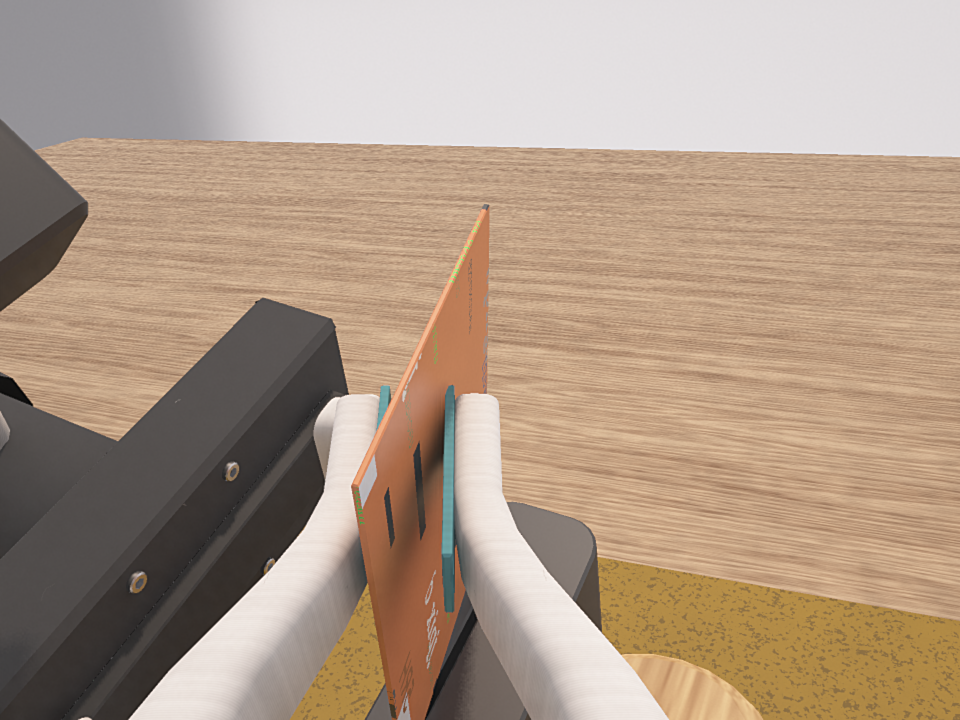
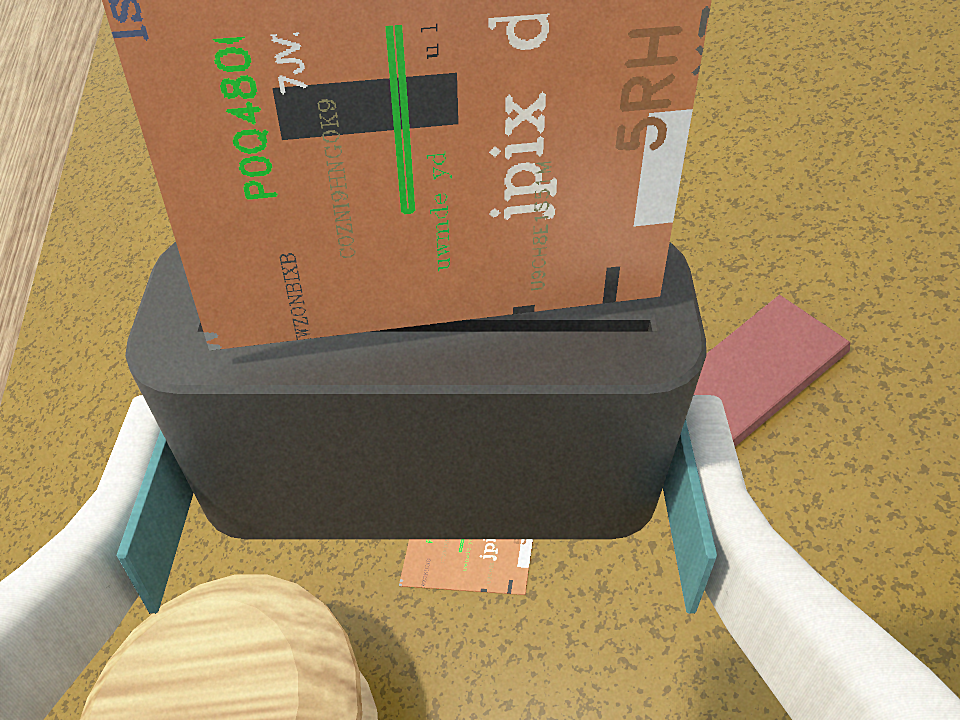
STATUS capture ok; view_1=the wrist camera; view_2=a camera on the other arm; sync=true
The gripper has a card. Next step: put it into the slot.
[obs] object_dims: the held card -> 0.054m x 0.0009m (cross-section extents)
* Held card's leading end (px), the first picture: (448, 638)
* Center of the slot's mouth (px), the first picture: (461, 639)
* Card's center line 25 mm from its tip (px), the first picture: (444, 572)
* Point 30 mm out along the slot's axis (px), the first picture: (437, 552)
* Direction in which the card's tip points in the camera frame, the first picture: [0.00, 0.71, 0.71]
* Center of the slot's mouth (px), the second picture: (427, 323)
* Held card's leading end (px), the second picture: (441, 321)
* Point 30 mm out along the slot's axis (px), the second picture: (412, 112)
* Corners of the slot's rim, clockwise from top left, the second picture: (209, 317), (647, 317), (649, 328), (206, 328)
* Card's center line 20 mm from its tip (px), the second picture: (433, 172)
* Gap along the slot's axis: 2.2 mm
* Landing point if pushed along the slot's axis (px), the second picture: (442, 333)
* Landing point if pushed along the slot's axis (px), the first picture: (449, 644)
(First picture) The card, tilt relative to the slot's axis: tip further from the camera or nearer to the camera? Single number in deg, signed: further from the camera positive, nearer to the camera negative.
5
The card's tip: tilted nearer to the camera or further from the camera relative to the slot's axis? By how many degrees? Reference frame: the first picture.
5 deg further
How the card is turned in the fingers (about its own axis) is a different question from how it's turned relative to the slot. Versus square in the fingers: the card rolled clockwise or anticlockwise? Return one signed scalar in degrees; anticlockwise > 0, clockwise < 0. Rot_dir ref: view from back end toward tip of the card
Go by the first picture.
-16
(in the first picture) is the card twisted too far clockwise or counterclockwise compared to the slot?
counterclockwise
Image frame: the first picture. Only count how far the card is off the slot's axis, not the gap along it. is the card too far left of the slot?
yes
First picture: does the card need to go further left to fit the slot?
no
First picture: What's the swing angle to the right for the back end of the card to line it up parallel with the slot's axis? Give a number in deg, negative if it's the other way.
-6
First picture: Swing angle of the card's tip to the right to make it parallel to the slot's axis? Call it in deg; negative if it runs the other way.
6
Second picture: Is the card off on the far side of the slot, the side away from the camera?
No
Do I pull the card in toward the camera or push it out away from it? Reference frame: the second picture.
Push it out away from the camera, 1.9 mm.
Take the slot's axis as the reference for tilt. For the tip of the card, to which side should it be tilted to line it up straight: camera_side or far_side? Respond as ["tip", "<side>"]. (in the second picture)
["tip", "far_side"]
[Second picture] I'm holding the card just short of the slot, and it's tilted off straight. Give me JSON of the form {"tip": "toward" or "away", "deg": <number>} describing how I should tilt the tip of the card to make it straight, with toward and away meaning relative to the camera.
{"tip": "away", "deg": 8}
